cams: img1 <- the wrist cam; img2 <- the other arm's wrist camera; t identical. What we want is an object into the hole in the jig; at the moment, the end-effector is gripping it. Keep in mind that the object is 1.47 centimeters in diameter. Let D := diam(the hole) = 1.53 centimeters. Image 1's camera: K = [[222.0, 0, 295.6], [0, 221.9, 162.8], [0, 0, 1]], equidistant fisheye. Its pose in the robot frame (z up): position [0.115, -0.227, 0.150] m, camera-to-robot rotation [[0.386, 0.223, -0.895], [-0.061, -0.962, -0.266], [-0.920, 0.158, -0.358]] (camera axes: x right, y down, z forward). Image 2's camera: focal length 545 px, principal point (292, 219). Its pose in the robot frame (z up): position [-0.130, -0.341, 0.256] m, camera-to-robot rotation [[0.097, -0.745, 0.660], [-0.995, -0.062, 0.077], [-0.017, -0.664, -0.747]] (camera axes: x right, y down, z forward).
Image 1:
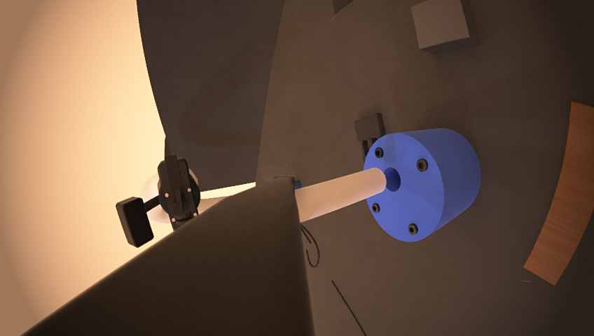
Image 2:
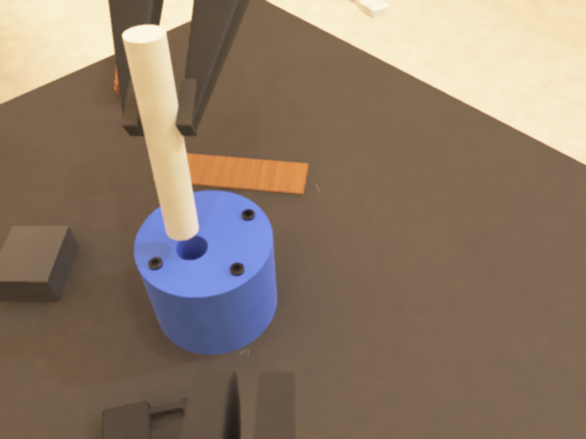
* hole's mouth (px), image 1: (391, 179)
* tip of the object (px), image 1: (377, 179)
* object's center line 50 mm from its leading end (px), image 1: (302, 204)
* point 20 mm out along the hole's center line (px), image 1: (367, 186)
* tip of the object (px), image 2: (182, 230)
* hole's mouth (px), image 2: (191, 247)
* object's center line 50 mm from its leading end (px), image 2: (164, 139)
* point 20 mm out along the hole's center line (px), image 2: (185, 219)
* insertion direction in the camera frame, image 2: [0.02, 0.66, 0.75]
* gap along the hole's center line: 12 mm
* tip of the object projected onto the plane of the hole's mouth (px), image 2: (187, 247)
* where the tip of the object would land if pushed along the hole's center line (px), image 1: (391, 175)
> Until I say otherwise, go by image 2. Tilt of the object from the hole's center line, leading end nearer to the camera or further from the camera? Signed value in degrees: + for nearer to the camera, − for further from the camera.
+6
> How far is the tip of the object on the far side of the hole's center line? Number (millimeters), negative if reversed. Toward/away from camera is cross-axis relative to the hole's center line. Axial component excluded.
+1
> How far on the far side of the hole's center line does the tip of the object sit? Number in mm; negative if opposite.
+1
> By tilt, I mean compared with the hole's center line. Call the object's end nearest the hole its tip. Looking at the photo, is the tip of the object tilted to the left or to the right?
To the left.
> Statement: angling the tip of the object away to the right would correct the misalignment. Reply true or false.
true
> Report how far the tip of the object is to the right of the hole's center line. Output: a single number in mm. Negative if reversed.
-2
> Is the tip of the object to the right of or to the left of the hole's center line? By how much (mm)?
left, 2 mm
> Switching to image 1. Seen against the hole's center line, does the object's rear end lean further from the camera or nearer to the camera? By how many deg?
nearer, 6 degrees
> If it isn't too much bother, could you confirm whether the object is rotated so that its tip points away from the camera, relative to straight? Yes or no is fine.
Yes
